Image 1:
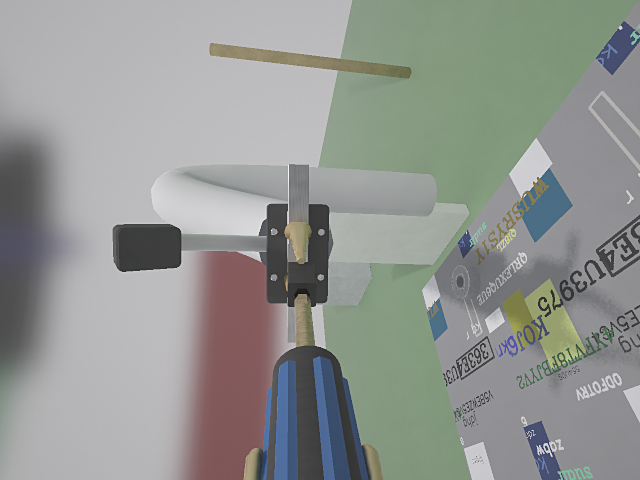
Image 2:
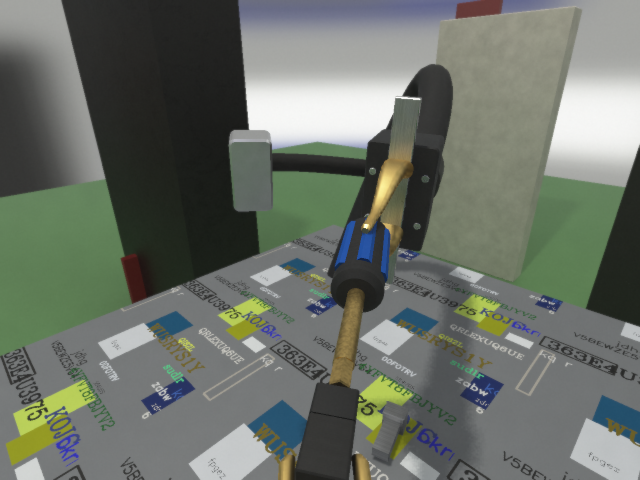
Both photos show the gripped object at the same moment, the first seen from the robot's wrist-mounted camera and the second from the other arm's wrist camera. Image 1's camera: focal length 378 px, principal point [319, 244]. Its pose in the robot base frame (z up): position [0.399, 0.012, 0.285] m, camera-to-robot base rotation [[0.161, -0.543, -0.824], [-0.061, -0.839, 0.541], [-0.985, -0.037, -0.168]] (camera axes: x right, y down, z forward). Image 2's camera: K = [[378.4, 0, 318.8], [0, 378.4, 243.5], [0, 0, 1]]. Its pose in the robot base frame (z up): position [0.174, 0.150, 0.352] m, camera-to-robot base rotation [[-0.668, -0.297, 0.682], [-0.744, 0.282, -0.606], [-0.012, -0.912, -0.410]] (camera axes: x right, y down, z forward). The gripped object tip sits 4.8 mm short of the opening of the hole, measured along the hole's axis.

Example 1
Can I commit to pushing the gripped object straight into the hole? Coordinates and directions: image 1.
Yes. It's lined up and straight, so push it straight in.
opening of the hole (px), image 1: [302, 295]
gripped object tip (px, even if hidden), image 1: [302, 299]
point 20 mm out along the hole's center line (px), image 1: [303, 316]
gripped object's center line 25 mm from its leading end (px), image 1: [304, 329]
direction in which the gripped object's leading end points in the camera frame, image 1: [-0.07, -0.34, 0.94]
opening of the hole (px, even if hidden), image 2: [336, 401]
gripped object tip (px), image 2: [339, 389]
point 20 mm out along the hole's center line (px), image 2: [345, 354]
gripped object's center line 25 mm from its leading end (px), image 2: [348, 334]
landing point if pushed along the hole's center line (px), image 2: [336, 401]
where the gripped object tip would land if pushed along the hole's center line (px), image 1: [302, 295]

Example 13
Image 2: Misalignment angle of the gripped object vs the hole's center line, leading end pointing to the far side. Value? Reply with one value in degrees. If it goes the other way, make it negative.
0.0
